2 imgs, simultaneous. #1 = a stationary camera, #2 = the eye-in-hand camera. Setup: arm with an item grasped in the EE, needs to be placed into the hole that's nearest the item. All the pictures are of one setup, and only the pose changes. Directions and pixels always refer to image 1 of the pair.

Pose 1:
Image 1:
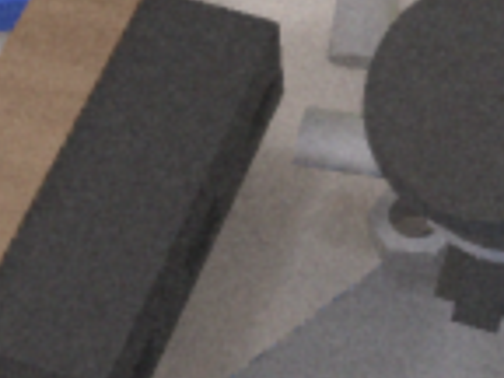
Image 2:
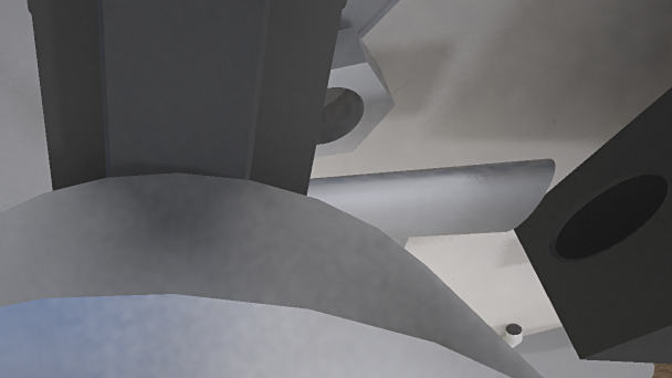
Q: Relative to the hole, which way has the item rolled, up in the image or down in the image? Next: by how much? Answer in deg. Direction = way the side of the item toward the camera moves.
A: down, 3 degrees
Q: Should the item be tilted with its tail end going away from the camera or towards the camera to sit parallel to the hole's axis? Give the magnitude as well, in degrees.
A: towards, 5 degrees
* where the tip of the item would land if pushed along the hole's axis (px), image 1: [261, 124]
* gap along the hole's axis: 12.4 mm

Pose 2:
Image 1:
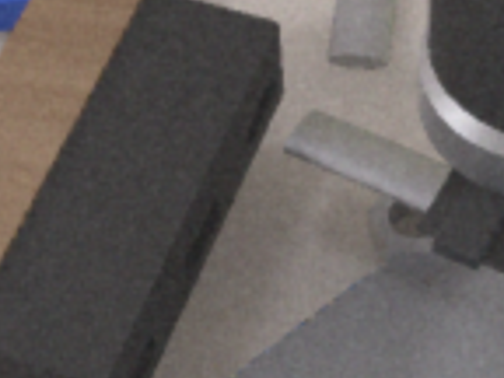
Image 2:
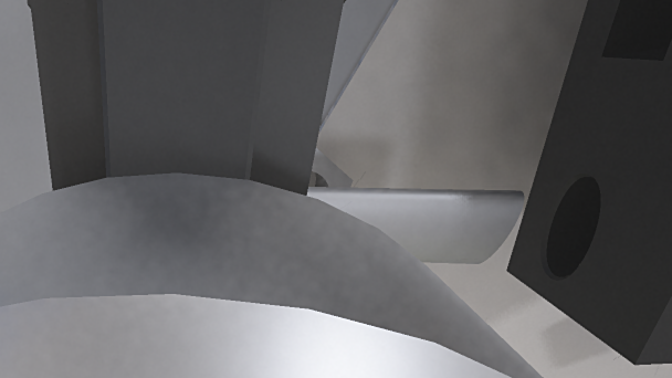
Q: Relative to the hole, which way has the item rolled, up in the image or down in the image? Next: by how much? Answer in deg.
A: up, 13 degrees
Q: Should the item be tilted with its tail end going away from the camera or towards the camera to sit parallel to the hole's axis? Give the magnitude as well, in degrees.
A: away, 4 degrees
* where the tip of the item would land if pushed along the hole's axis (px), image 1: [262, 119]
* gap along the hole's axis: 12.0 mm

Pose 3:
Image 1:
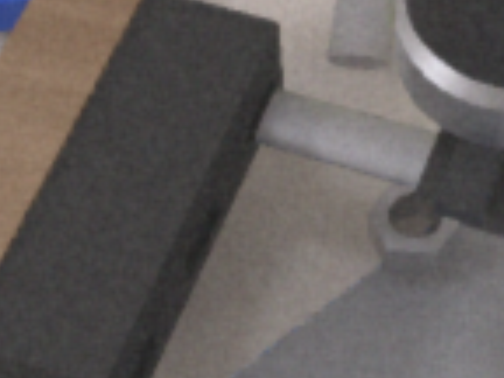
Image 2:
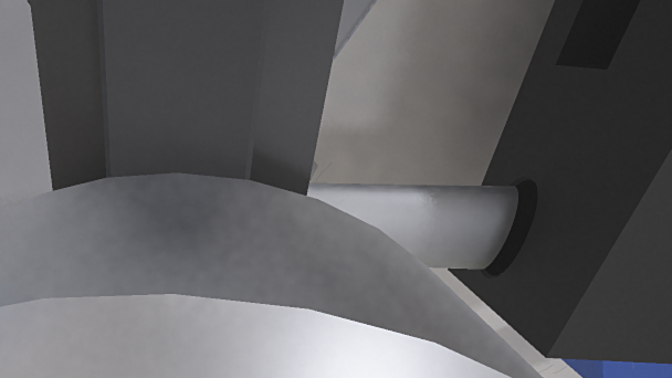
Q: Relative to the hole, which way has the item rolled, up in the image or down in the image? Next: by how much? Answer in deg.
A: 0 degrees
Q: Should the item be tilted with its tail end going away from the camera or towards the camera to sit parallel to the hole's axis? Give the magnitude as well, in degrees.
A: 0 degrees
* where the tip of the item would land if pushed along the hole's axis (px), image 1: [261, 113]
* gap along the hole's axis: 2.1 mm
